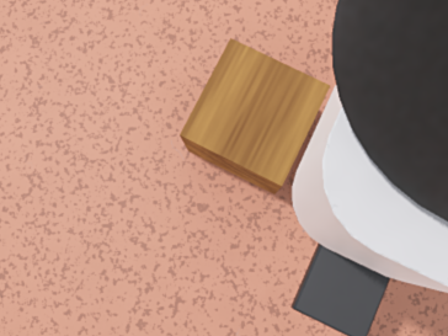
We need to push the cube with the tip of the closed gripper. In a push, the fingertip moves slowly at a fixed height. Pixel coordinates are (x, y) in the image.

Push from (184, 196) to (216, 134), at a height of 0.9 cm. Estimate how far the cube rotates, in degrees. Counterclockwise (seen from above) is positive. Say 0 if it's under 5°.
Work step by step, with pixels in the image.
In the image, it goes mostly up.
The center of mass is at (253, 120). Projected to the push's height, it's at (253, 126).
The push's line passes left of the center of mass.
Pushing up, left of the center of mass, turns it clockwise.
Answer: -29
